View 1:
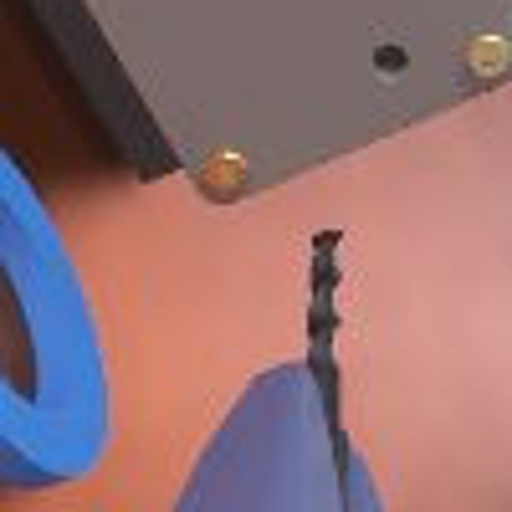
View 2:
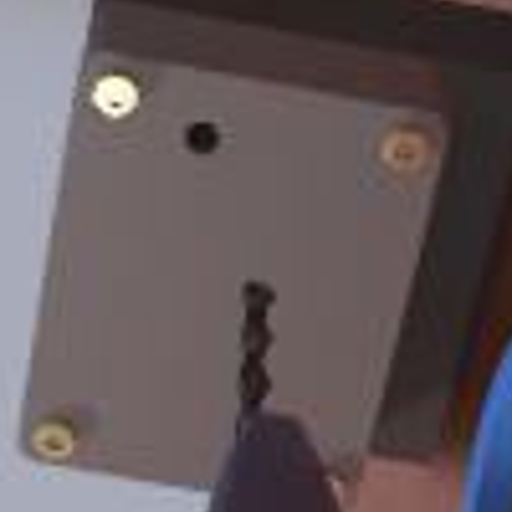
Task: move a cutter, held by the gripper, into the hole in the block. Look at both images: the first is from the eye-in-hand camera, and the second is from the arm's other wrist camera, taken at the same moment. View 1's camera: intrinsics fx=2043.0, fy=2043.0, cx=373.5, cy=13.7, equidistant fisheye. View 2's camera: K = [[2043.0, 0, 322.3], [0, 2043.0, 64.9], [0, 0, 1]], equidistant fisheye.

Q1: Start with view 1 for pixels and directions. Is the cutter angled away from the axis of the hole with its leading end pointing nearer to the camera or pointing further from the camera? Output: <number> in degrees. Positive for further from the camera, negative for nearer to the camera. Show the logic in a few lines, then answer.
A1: Leading end at (327, 237)
30 mm back along its center line: (321, 382)
If it were straight, that would be at (325, 387)
The difference has a component of 4.9 px nearer to the camera
At about 8.0 px/mm, that's 4.9 / 8.0 = 0.6 mm
Its tail end leans asin(0.6 / 30) = 1° that way, so its leading end points further from the camera
Answer: 1

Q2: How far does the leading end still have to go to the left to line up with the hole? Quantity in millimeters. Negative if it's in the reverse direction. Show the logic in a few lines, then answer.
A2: Leading end at (327, 237), hole at (390, 62)
Gap along the axis ≈ 38.3 mm
Pushed straight in, it lands at (330, 87)
Its miss has a component of 59.9 px to the left
Scale that way ≈ 7.64 px/mm
Offset = 59.9 / 7.64 = 7.8 mm
Answer: -7.8

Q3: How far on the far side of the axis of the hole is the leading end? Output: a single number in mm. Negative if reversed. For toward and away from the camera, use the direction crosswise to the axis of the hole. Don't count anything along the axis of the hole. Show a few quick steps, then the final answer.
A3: View 1: leading end at (327, 237), hole at (390, 62)
View 2: leading end at (260, 290), hole at (202, 138)
Let g be the gap along the axis, d the offset away from view 1's camera, and s the offset to the right in view 1
s ≈ -7.8 mm
In view 1 it looks 19.8 mm out along the axis: 0.44 g + 0.9 d + 0.03 s = 19.8
In view 2 it looks 16.5 mm out along the axis: 0.41 g - 0.79 d - 0.45 s = 16.5
Solving: g = 38.4 mm, d = 3.5 mm
Answer: 3.5
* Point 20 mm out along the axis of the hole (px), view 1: (393, 133)
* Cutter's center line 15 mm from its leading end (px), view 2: (256, 358)
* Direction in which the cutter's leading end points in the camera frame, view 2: [0.00, -0.40, 0.92]
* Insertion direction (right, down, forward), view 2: [0.00, -0.38, 0.93]
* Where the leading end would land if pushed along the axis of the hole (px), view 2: (266, 151)

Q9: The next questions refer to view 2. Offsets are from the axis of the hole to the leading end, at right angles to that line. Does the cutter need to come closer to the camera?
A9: Yes.

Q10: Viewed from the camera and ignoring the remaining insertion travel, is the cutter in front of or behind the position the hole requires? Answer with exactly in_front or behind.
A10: behind
